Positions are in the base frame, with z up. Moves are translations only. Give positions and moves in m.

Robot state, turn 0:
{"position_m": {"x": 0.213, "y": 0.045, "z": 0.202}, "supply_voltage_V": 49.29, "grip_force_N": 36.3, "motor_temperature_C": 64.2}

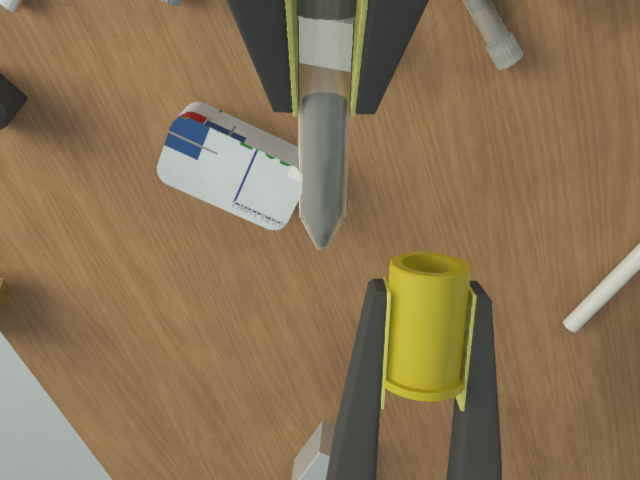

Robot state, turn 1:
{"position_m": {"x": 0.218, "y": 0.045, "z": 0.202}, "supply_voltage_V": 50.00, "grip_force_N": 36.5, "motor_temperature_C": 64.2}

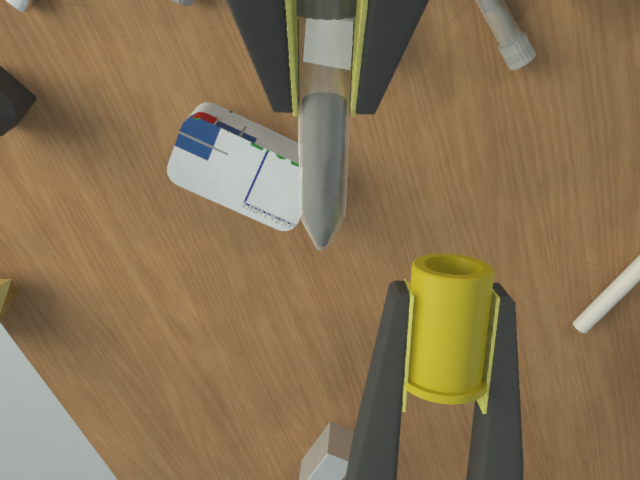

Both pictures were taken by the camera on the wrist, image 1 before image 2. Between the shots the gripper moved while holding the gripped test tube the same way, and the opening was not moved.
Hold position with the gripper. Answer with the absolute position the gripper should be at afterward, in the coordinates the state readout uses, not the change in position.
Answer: {"x": 0.218, "y": 0.045, "z": 0.202}

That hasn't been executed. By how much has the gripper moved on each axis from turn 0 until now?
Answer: {"x": 0.005, "y": 0.000, "z": 0.000}
